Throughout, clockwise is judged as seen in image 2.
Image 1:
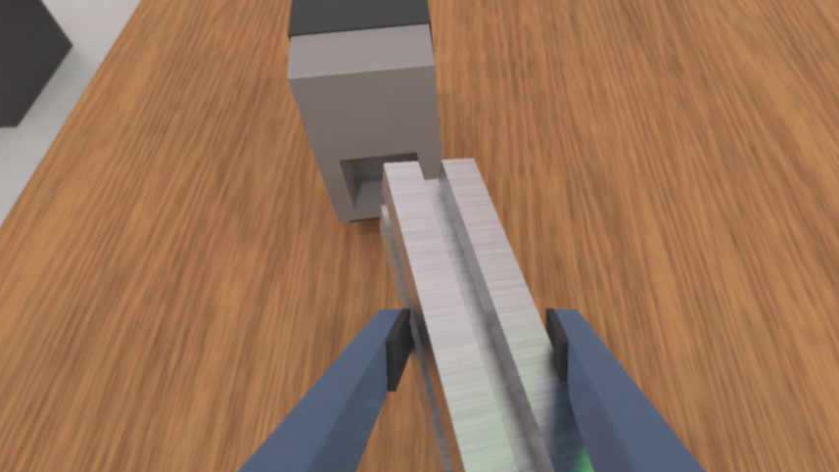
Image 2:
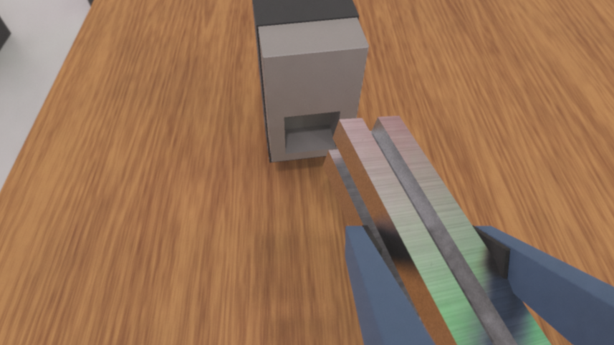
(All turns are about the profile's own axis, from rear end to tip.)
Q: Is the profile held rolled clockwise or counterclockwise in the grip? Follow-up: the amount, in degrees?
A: clockwise, 11°

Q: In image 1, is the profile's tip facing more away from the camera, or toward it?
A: away
